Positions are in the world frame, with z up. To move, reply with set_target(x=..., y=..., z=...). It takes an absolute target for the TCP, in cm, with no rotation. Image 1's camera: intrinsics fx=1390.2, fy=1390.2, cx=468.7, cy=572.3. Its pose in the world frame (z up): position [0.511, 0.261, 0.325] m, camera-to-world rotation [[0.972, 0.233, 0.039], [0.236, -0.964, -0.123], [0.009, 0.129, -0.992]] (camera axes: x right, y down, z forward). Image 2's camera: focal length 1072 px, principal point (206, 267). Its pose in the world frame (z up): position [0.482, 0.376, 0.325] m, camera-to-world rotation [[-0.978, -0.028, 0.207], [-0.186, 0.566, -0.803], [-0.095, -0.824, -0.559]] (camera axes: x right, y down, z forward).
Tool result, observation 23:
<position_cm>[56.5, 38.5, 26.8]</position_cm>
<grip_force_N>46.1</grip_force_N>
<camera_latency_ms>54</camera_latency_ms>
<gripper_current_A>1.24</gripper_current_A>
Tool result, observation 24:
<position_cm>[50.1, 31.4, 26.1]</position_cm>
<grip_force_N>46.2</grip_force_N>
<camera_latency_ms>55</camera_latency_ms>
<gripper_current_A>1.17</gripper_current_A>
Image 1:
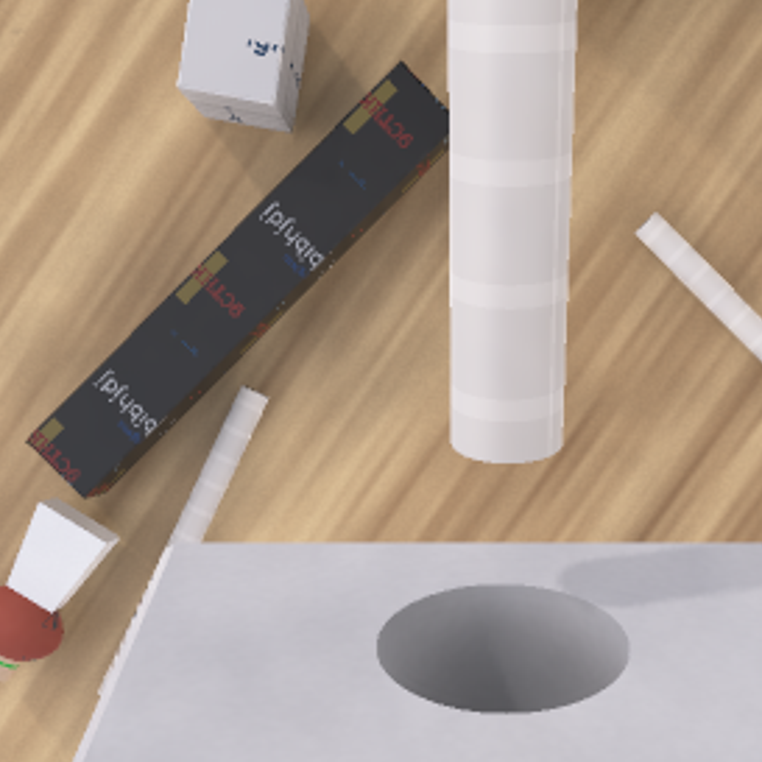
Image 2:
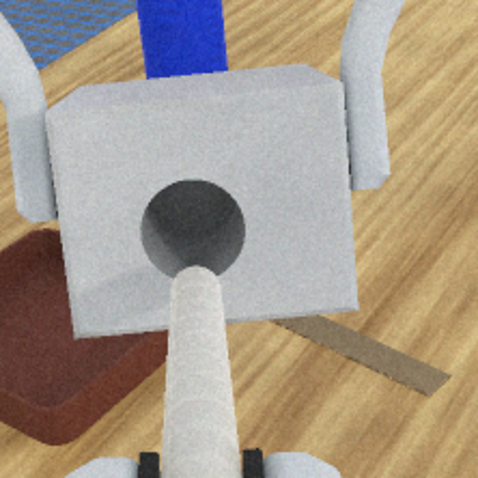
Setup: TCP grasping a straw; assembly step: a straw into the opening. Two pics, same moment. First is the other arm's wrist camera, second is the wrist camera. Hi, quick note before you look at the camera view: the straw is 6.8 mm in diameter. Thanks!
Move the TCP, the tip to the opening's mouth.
set_target(x=50.4, y=30.2, z=26.3)

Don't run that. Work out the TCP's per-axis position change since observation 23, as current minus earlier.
[-6.4, -7.1, -0.7]
